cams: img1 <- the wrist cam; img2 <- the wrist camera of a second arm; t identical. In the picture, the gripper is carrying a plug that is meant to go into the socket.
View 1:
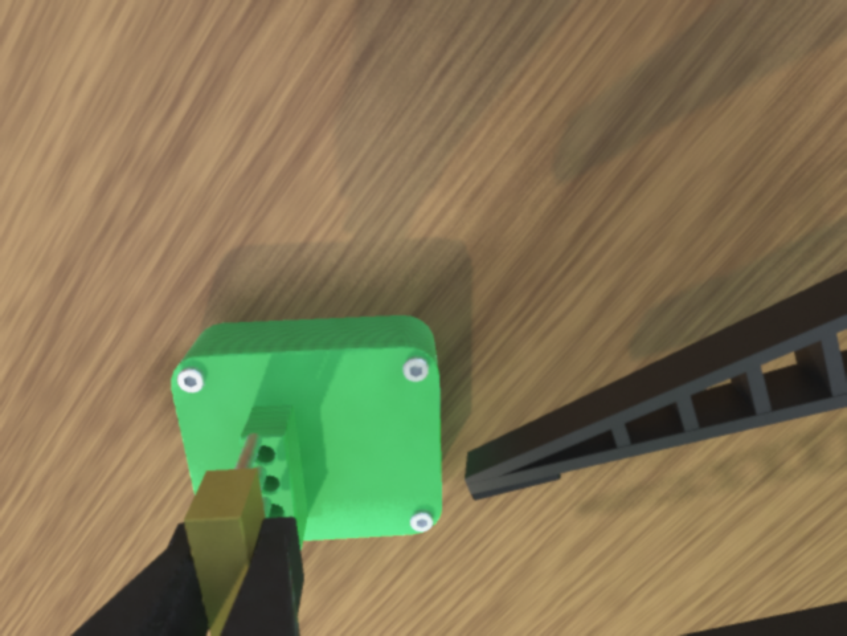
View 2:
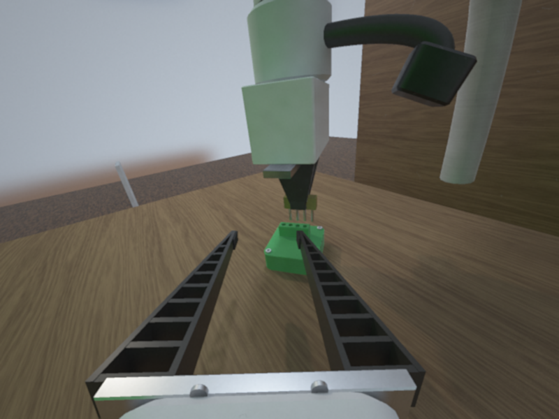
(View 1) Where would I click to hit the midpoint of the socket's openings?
(271, 499)

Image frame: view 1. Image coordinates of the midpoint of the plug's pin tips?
(262, 487)

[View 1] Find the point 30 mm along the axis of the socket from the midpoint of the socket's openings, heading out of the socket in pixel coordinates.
(240, 608)

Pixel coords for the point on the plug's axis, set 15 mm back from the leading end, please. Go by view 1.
(246, 538)

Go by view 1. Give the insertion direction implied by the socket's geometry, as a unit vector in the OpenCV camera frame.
[-0.05, -0.39, 0.92]

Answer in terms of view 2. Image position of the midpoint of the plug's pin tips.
(301, 220)

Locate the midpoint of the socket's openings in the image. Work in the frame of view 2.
(294, 225)

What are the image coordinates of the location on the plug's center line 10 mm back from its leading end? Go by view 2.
(300, 212)

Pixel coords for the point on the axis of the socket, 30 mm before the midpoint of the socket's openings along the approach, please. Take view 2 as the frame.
(292, 200)

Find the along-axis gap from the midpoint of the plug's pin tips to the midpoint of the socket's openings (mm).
6.7

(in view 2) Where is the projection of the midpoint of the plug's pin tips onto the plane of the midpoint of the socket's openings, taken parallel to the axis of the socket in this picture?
(301, 225)

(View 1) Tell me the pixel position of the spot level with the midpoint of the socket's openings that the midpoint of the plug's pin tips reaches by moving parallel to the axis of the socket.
(268, 467)

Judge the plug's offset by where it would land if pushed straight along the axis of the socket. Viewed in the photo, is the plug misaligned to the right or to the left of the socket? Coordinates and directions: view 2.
Right

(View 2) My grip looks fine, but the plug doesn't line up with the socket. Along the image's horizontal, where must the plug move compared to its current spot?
To the left of it.

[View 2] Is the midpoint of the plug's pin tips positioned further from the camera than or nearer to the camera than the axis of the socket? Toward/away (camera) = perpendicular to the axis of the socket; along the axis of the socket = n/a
nearer

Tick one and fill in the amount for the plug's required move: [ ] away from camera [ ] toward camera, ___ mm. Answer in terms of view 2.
Away from camera, 2.6 mm

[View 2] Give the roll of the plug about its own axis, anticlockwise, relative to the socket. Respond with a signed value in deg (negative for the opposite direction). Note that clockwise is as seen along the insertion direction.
0.0

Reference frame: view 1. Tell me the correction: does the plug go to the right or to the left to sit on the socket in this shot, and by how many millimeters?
To the right, 2.7 millimeters
